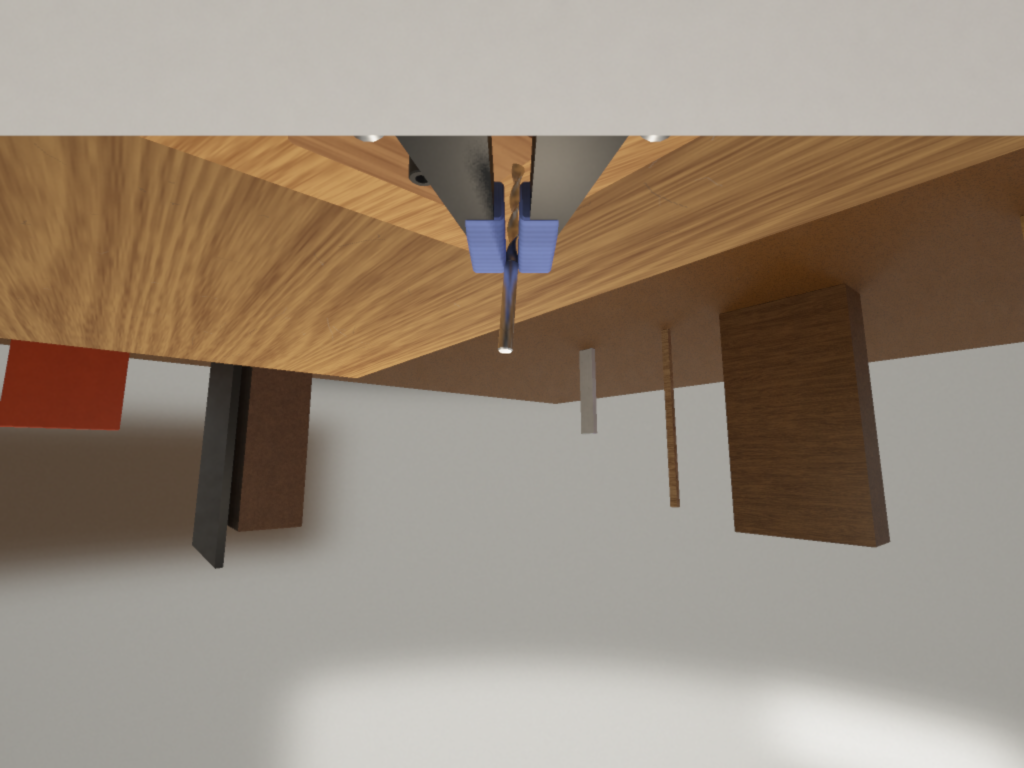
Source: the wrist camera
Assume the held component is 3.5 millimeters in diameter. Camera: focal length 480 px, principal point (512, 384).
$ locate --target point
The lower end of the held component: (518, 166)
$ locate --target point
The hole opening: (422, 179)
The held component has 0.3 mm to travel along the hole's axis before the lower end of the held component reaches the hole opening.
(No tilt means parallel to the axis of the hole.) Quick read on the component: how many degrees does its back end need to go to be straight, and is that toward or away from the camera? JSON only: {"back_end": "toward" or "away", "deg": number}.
{"back_end": "away", "deg": 6}

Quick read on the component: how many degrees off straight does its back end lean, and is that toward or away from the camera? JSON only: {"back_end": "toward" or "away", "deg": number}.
{"back_end": "toward", "deg": 6}

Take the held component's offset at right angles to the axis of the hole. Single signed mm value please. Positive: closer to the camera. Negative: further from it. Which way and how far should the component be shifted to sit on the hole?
-9

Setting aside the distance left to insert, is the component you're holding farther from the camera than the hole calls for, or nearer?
Nearer

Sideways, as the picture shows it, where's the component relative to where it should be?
Too far right

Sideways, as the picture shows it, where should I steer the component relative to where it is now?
Further left

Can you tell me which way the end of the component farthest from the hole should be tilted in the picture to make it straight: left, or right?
Right

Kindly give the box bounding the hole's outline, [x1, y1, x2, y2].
[415, 175, 429, 183]

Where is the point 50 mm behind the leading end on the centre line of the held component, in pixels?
(505, 344)

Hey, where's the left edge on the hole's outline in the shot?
(415, 178)

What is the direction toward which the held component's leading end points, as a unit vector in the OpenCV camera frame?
[0.06, -0.96, 0.26]

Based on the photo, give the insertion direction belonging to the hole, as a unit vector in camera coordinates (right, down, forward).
[0.00, -0.99, 0.16]

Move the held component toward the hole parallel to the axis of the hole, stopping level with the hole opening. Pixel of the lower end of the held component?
(518, 165)

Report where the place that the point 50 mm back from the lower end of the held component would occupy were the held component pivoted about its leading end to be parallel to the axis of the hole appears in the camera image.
(518, 350)
